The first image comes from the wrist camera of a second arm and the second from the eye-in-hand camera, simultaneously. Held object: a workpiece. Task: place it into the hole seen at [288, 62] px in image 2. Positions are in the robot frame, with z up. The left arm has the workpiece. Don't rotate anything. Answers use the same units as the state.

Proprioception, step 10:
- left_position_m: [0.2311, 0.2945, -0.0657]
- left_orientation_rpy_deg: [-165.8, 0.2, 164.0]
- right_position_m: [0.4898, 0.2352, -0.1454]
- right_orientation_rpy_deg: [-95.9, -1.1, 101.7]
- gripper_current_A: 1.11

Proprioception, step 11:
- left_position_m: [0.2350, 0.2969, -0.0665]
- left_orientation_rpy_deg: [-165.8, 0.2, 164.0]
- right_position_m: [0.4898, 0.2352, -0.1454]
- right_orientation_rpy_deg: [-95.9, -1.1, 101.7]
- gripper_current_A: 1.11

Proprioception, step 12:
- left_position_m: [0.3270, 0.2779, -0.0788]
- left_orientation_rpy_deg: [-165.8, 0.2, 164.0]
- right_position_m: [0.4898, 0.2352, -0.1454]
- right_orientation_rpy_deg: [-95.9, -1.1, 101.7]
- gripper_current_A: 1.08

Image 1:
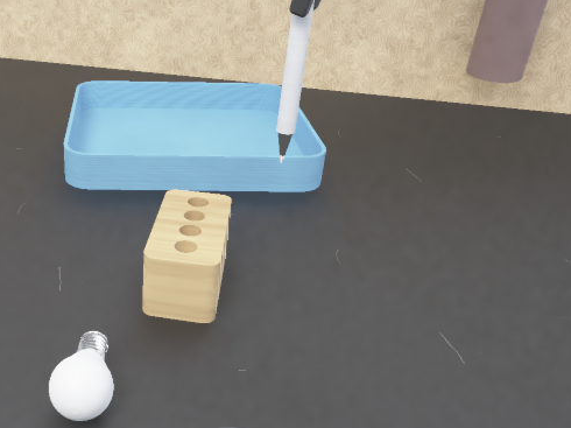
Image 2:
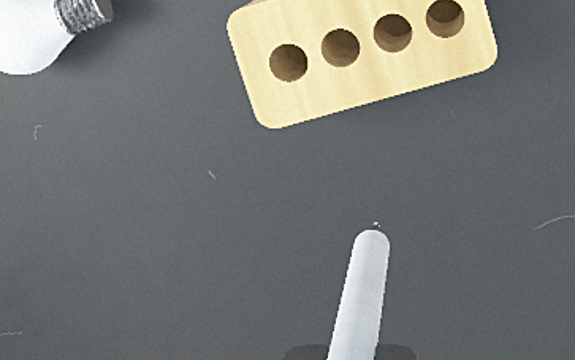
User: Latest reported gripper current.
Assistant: 1.08 A
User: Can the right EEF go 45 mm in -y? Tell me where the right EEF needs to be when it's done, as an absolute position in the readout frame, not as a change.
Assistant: [0.4898, 0.1902, -0.1454]
